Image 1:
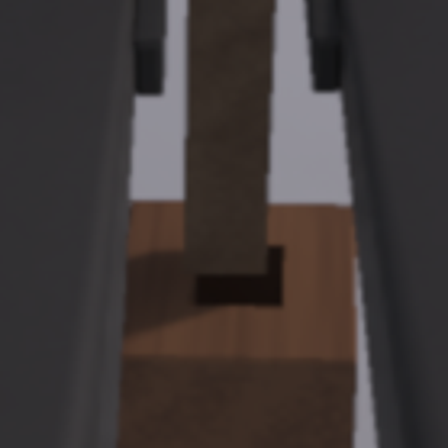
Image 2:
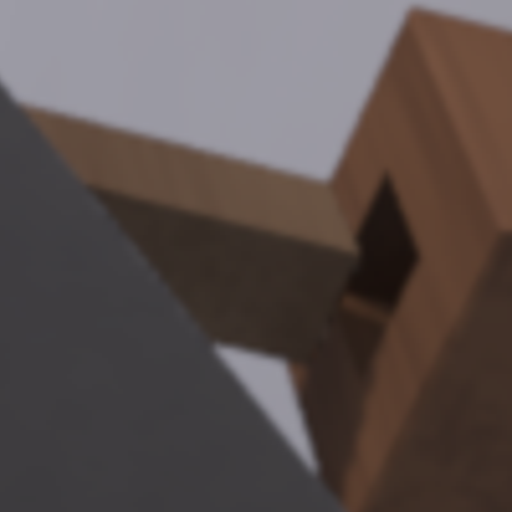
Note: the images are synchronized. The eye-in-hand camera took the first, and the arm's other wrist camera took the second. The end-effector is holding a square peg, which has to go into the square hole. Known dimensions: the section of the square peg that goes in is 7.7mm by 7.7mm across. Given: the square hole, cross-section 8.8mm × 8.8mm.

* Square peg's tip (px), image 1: [223, 250]
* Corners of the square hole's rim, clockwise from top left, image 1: [194, 243], [284, 245], [282, 307], [188, 305]
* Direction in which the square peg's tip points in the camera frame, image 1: [-0.04, 0.90, 0.44]
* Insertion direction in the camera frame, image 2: [0.96, 0.23, 0.17]
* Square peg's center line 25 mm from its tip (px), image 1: [229, 27]
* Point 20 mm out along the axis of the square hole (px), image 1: [238, 100]
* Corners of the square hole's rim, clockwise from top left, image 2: [387, 166], [421, 257], [360, 383], [329, 289]
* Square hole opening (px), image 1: [237, 274]
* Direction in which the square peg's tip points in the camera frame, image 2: [0.95, 0.25, 0.18]
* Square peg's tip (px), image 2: [325, 275]

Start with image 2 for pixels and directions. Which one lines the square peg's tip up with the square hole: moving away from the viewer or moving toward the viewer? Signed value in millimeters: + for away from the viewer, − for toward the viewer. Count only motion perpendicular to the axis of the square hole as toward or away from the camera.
-1.4

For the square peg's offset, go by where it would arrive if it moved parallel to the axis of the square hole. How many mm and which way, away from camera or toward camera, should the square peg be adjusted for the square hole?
1.4 mm toward the camera.
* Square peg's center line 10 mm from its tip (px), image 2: [160, 233]
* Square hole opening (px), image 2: [373, 273]
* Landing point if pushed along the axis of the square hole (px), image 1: [223, 268]
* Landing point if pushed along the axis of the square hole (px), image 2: [361, 283]
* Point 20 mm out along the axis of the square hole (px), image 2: [35, 195]

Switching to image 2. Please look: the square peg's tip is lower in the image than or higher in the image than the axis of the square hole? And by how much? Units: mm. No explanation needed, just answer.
Lower, 0.7 mm

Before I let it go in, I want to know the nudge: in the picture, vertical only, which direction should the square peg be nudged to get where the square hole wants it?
Up
